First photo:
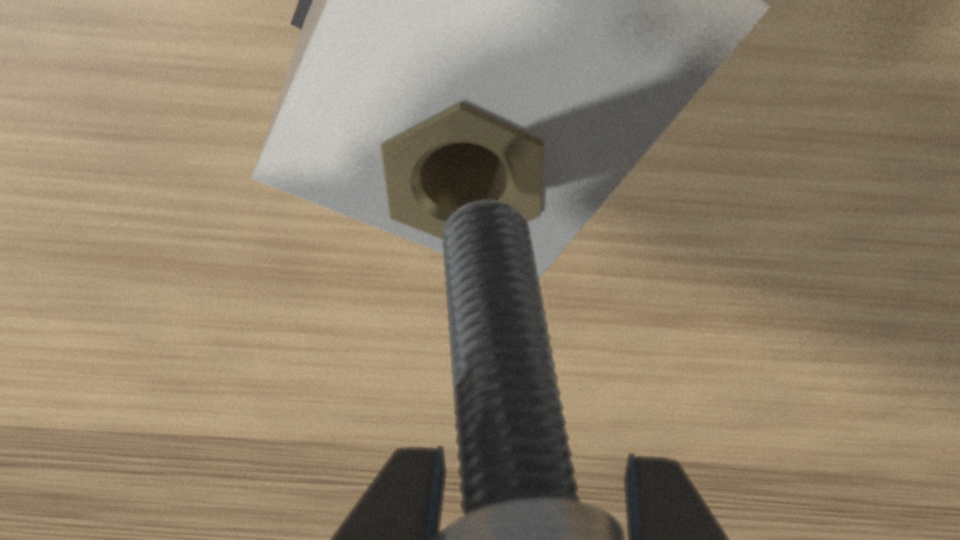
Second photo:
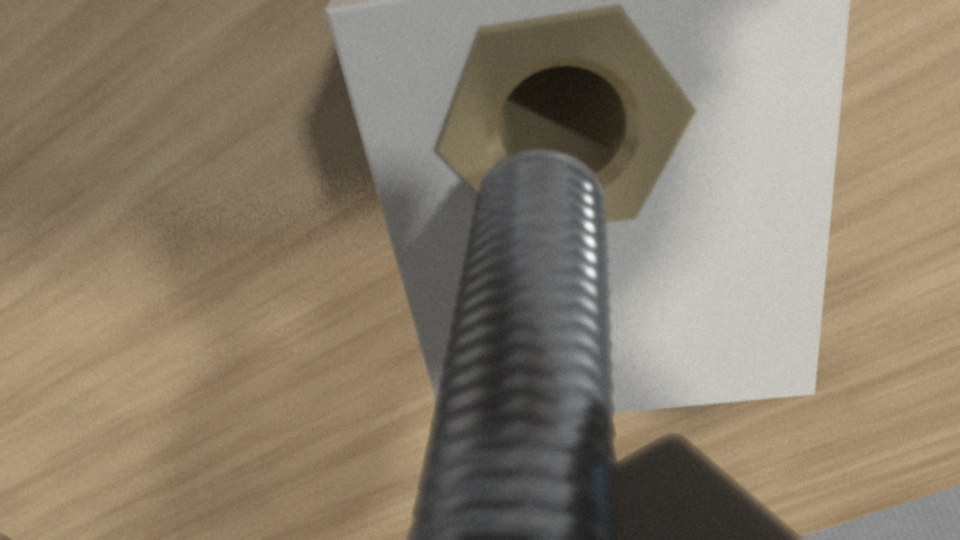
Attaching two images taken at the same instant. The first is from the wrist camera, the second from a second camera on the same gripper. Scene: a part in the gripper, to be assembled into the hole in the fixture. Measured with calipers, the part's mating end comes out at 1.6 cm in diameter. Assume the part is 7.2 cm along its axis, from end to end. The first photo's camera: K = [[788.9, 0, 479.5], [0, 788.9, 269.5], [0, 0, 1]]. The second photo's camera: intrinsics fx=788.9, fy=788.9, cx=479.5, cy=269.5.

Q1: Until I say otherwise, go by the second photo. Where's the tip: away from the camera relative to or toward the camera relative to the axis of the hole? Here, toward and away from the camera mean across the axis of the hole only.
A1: away
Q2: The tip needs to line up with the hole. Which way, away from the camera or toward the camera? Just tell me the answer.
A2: toward
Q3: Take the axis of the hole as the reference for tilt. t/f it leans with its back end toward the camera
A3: false
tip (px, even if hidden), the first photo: [485, 231]
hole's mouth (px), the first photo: [463, 184]
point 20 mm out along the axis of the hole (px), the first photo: [461, 255]
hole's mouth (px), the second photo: [563, 132]
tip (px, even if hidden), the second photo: [541, 203]
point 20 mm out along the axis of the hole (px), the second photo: [570, 208]
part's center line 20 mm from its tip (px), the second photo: [531, 311]
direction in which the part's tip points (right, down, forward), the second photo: [0.11, -0.61, 0.78]
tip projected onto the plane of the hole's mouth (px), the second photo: [538, 151]
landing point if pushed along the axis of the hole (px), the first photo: [485, 183]
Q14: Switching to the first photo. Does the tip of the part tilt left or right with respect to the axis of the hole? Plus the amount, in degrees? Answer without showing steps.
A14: 4.8° left
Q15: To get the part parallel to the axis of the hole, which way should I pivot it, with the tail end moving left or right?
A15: left
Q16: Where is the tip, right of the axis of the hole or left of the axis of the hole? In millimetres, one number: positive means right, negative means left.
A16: 4
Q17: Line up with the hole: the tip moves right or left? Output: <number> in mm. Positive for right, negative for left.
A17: -4
